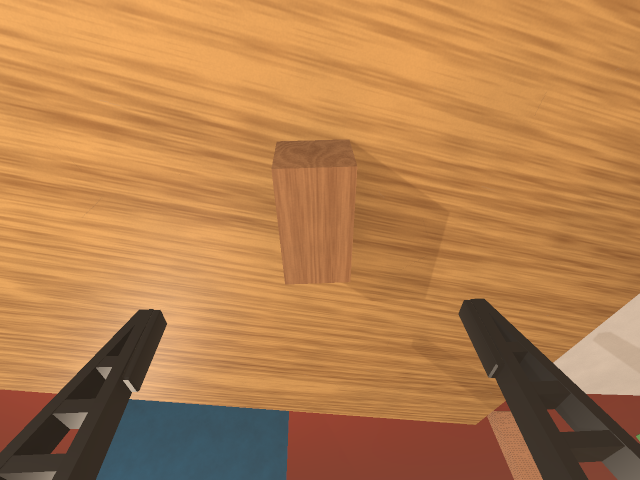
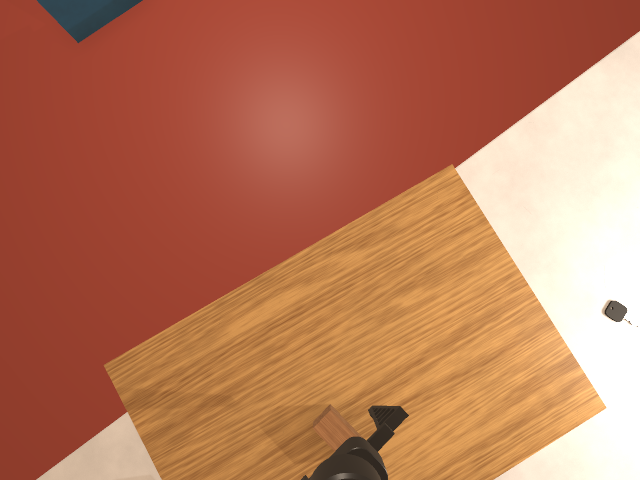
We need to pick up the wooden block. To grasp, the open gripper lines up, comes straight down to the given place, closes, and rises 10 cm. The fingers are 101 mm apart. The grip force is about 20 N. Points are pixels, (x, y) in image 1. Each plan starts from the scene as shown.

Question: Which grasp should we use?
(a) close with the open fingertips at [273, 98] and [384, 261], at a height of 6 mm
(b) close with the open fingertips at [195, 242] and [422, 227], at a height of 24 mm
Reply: (b)

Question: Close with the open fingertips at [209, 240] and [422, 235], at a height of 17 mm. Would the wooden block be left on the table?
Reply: No.

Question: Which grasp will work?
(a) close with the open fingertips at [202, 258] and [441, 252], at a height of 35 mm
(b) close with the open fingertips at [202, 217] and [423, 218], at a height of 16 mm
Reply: (b)
